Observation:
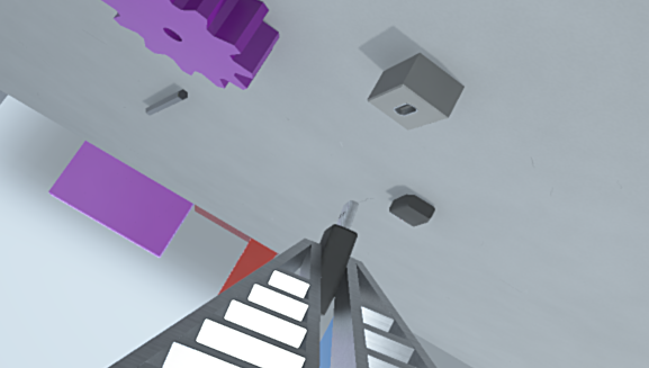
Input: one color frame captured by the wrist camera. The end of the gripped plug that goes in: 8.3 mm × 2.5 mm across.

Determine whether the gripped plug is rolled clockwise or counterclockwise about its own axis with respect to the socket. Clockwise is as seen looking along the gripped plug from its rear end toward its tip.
Counterclockwise

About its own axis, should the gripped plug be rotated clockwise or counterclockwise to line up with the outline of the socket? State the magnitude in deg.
Clockwise, 12°
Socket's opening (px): (405,109)
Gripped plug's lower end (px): (351,204)
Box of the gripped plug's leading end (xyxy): [344, 199, 359, 208]
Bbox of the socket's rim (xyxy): [394, 104, 416, 115]
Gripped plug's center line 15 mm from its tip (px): (328,264)
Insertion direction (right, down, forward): [0.47, -0.82, 0.33]
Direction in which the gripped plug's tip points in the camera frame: [0.35, -0.88, 0.33]
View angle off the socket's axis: 67°
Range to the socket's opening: 17.2 cm
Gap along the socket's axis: 27.5 mm
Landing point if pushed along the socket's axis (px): (403,109)
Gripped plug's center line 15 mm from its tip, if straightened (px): (320,260)
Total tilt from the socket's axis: 8°
